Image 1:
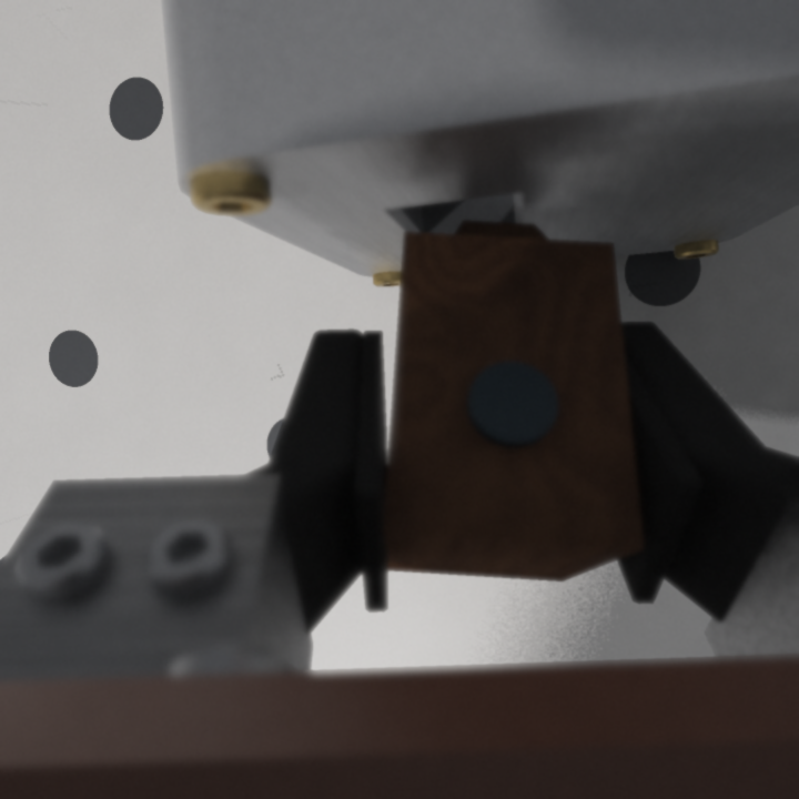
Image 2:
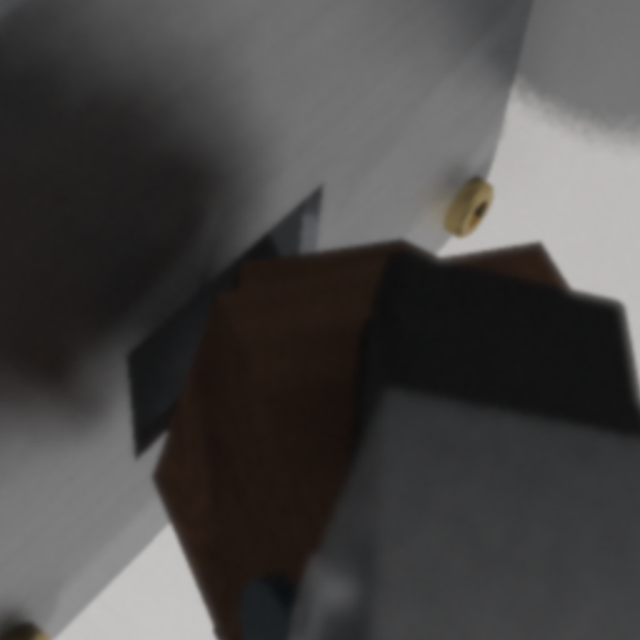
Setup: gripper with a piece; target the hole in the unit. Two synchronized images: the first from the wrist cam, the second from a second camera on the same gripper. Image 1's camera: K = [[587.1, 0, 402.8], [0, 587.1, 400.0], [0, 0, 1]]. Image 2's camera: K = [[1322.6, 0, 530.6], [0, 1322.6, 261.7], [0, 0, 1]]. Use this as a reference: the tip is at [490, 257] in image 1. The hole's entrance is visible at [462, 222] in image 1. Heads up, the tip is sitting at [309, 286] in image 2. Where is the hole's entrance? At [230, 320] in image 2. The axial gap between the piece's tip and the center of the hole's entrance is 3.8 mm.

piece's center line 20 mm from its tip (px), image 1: [490, 394]
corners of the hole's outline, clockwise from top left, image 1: [394, 210], [513, 196], [515, 232], [424, 242]
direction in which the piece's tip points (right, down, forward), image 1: [0.06, -0.92, 0.39]
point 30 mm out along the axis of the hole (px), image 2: [538, 532]
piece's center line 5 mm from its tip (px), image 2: [334, 334]
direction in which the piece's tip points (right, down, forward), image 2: [-0.47, -0.75, 0.46]
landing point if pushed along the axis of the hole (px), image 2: [272, 261]
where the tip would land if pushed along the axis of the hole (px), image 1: [488, 228]

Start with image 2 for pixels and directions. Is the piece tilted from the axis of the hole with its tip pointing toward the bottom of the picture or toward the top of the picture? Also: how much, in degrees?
25 degrees up

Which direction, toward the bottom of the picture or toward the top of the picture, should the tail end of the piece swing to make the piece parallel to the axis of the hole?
up

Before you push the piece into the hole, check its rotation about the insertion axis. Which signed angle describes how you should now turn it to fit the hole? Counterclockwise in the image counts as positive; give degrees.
+12°

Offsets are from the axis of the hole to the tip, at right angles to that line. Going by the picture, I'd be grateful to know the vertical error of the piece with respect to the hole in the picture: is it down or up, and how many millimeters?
Up, 6 mm

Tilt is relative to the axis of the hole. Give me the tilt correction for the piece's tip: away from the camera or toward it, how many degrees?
Toward the camera, 14°

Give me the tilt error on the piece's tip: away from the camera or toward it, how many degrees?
Away from the camera, 14°

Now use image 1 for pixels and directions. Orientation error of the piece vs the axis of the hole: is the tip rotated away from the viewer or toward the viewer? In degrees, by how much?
28 degrees away

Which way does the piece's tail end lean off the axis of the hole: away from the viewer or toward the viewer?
toward
